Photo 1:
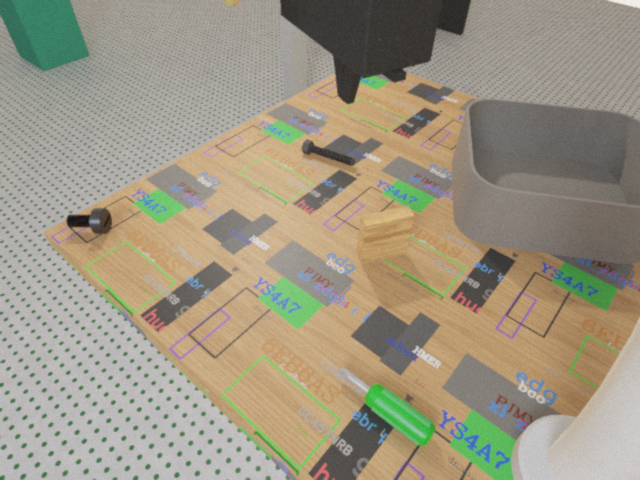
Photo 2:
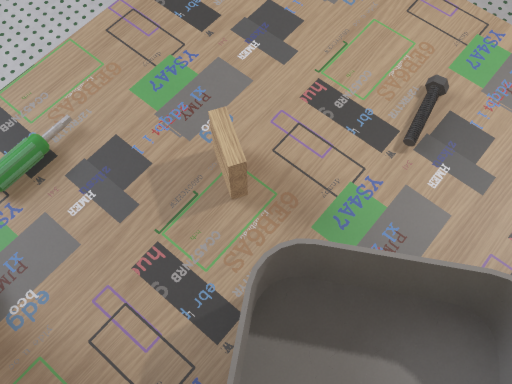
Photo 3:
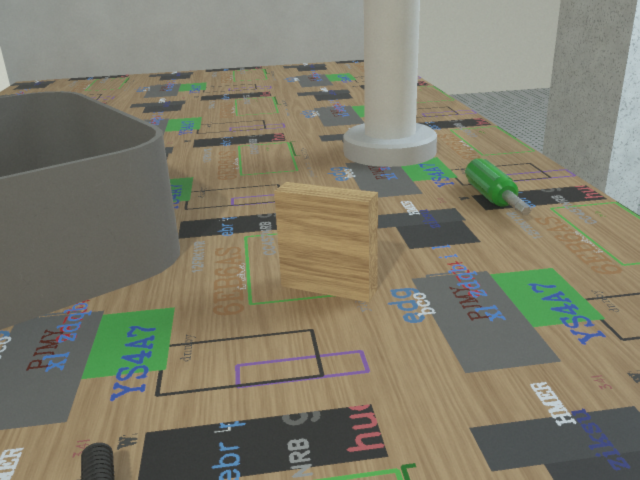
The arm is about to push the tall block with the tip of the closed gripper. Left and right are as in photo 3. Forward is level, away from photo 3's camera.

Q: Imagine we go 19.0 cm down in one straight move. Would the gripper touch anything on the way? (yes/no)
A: yes
